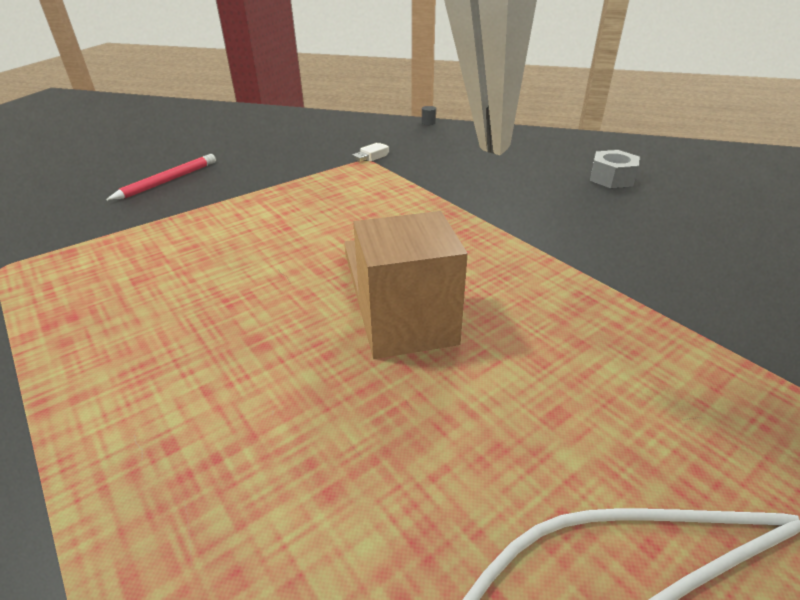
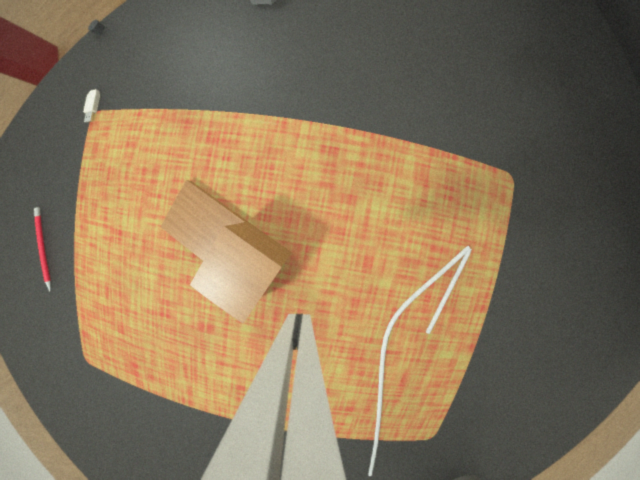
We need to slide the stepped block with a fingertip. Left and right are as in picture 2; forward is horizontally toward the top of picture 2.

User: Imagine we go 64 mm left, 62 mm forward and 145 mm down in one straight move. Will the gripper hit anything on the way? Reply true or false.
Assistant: true
